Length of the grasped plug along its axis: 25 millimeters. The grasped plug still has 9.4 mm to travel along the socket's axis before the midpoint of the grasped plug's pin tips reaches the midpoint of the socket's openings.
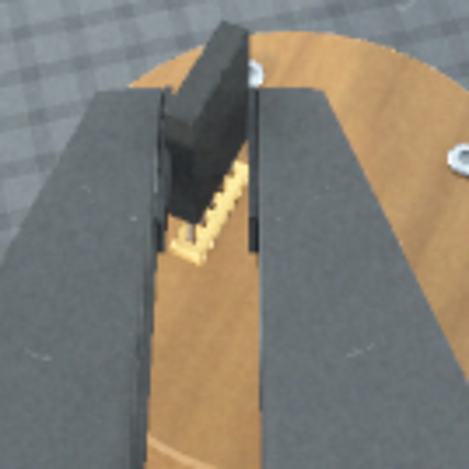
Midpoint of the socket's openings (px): (212, 204)
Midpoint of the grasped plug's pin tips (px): (211, 203)
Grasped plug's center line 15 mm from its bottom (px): (209, 124)
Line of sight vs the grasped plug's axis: 34 deg
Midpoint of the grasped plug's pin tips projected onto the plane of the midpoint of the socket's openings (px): (212, 249)
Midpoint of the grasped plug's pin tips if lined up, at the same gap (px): (211, 158)

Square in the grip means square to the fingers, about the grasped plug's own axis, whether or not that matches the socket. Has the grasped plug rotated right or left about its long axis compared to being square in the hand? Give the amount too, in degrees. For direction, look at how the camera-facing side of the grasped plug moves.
26 deg left

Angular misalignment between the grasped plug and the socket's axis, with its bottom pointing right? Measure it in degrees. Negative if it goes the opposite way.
0

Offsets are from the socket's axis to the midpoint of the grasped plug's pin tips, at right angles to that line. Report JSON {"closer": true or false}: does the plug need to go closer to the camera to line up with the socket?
{"closer": false}

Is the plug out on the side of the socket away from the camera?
No
